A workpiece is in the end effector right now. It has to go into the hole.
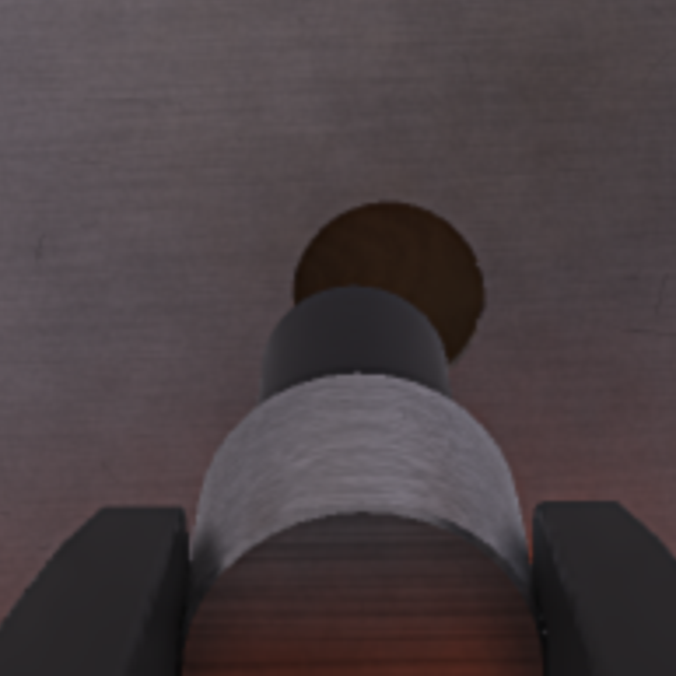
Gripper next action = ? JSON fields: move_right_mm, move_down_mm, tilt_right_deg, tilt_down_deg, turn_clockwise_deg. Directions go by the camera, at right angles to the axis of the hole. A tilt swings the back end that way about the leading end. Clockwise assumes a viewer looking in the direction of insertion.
{"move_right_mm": 3.6, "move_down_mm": -1.5, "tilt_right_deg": -1, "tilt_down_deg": -11, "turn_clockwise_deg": 0}
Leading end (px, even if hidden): (353, 367)
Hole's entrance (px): (388, 297)
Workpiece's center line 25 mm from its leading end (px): (356, 472)
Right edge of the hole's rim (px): (484, 298)
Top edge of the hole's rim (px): (388, 201)
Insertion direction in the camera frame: [0.01, -0.14, 0.99]
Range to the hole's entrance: 22.9 cm
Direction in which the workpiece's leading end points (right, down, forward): [-0.01, -0.32, 0.95]
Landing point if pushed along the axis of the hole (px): (357, 310)
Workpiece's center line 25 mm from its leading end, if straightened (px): (351, 418)
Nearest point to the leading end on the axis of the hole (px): (391, 351)
